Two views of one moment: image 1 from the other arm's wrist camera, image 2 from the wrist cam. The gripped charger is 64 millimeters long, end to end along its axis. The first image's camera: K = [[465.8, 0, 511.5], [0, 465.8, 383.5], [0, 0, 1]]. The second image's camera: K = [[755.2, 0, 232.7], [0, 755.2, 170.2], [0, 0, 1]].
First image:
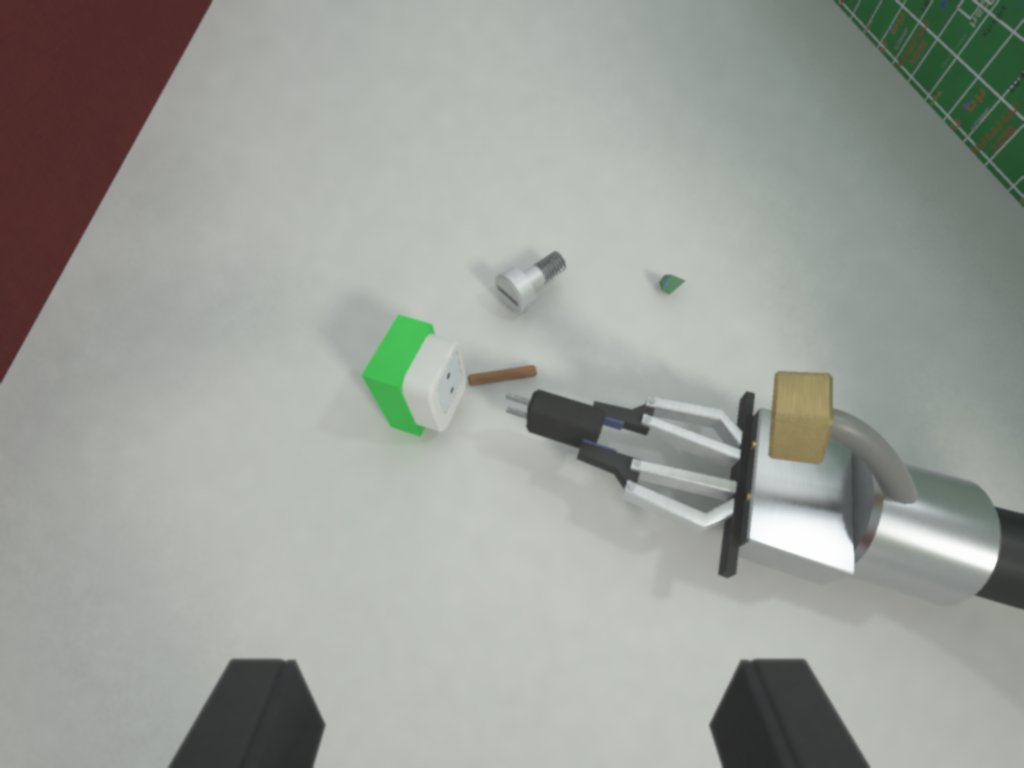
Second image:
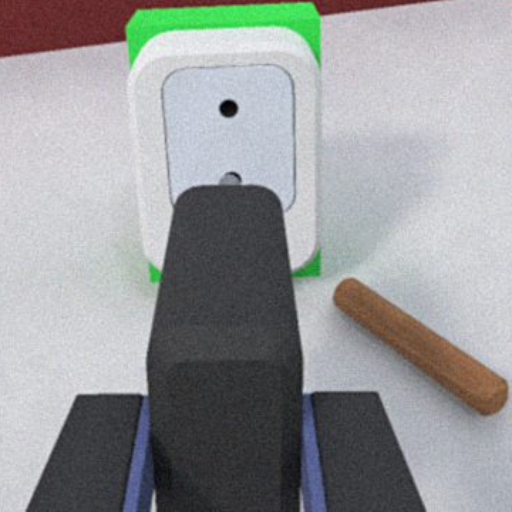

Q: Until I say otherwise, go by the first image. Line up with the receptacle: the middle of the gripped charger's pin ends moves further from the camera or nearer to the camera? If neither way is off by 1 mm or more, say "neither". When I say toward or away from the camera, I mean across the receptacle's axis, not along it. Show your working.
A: The first image: tip at (506, 402), receptacle at (450, 383)
The second image: tip at (230, 227), receptacle at (230, 145)
Let g be the gap along the axis, d the offset away from the first image's camera, and s the offset downward in the first image
s ≈ 1.2 mm
In the first image it looks 39.5 mm out along the axis: 0.95 g + 0.3 d = 39.5
In the second image it looks 16.5 mm out along the axis: 0.34 g + 0.82 d + 0.47 s = 16.5
Solving: g = 40.8 mm, d = 2.5 mm
So: nearer
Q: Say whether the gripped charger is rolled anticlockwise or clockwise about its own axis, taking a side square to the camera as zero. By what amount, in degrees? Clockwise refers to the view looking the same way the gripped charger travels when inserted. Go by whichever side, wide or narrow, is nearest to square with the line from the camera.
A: clockwise, 27°
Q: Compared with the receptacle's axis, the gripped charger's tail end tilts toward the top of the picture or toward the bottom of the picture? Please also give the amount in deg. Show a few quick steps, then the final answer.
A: Tip at (506, 402)
50 mm back along its center line: (578, 425)
If it were straight, that would be at (578, 425)
The difference has a component of 0.0 px toward the top of the picture
At about 1.54 px/mm, that's 0.0 / 1.54 = 0.0 mm
Its tail end leans asin(0.0 / 50) = 0° that way
So: 0°
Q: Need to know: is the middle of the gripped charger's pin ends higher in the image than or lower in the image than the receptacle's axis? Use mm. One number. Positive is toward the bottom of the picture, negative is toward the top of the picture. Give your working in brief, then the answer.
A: Tip at (506, 402), receptacle at (450, 383)
Gap along the axis ≈ 40.6 mm
Pushed straight in, it lands at (450, 385)
Its miss has a component of 1.8 px toward the bottom of the picture
Scale that way ≈ 1.47 px/mm
Offset = 1.8 / 1.47 = 1.2 mm
So: +1.2
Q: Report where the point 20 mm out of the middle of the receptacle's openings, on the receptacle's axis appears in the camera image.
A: (477, 391)
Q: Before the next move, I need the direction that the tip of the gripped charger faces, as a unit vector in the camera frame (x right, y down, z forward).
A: [-0.94, -0.29, 0.18]
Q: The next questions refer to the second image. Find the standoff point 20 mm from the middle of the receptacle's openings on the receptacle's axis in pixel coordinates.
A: (229, 175)
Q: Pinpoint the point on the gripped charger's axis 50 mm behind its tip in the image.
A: (227, 385)
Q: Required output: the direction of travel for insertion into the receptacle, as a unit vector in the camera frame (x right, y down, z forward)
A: [0.00, -0.37, 0.93]
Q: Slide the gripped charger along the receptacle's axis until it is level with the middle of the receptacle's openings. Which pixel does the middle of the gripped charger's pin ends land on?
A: (231, 156)
